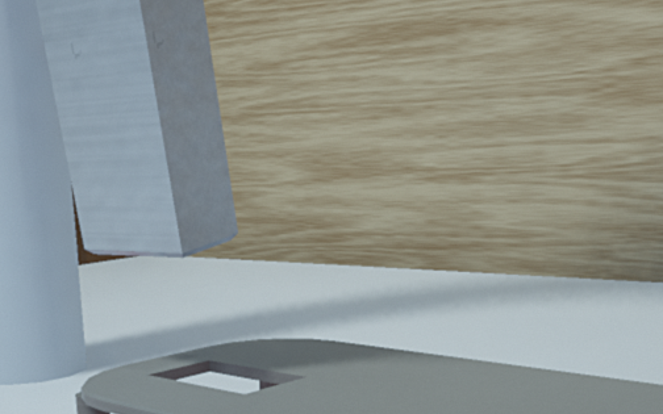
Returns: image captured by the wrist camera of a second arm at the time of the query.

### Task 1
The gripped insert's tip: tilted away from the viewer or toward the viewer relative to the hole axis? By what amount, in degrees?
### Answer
Away, 6 deg
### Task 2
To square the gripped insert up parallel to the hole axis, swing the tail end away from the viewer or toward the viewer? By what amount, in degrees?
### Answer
Away, 6 deg
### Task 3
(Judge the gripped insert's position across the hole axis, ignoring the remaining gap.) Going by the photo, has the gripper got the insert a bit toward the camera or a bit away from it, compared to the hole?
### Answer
A bit away from the camera, 9.6 mm.
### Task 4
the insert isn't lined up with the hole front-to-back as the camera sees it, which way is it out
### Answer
back, away from the camera
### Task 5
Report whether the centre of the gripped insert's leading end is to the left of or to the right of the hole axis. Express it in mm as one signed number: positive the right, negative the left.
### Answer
-8.5
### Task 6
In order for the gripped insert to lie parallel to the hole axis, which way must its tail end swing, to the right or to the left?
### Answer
Right
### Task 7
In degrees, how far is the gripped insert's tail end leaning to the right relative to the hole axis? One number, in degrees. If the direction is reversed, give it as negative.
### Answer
-6
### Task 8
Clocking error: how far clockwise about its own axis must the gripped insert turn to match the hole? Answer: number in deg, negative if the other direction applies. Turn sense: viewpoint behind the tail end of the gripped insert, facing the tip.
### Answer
5
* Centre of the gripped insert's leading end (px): (161, 247)
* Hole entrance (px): (225, 375)
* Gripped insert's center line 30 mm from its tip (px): (126, 44)
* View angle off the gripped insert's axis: 79 deg
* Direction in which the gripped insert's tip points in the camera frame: [0.14, 0.94, 0.32]
